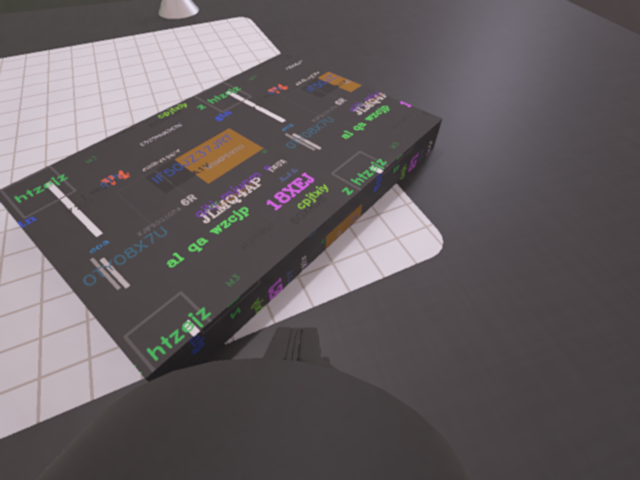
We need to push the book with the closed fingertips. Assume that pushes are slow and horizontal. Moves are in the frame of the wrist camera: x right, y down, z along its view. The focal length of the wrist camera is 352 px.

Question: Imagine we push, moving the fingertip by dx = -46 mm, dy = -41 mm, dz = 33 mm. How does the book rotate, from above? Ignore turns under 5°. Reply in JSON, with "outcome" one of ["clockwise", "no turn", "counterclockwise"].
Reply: {"outcome": "clockwise"}

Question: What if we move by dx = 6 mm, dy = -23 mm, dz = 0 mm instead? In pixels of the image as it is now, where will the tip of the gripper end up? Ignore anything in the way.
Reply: (312, 287)

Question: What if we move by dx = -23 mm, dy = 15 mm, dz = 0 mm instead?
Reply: (239, 383)
